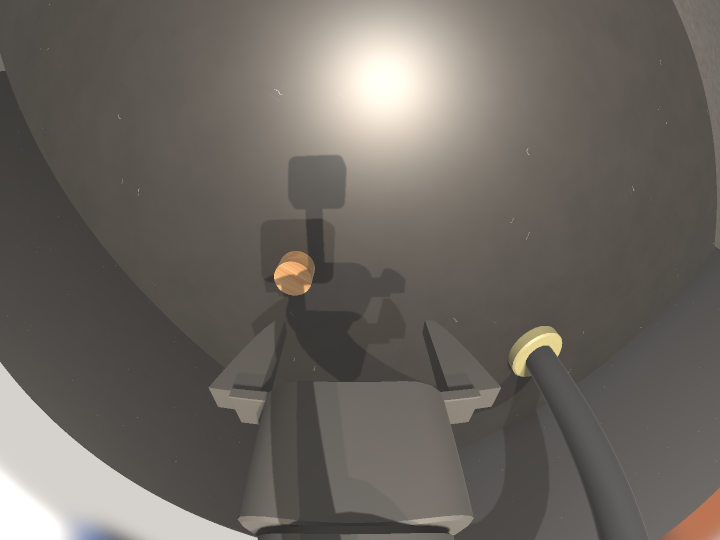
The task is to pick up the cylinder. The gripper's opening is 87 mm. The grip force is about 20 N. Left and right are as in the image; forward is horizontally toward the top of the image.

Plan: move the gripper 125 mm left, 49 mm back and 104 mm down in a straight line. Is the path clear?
Yes.
